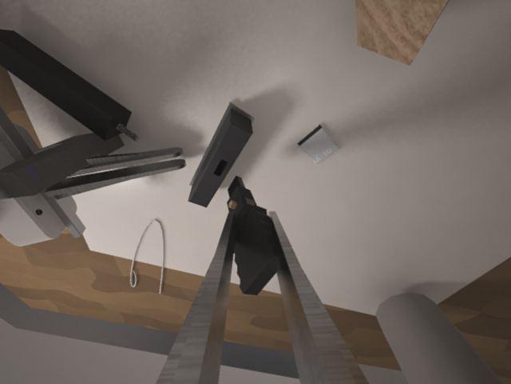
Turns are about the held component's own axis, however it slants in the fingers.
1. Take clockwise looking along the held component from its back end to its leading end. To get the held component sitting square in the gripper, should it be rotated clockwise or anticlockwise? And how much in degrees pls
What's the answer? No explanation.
Anticlockwise, 32°

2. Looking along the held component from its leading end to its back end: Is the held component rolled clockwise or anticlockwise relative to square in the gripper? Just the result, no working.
Anticlockwise
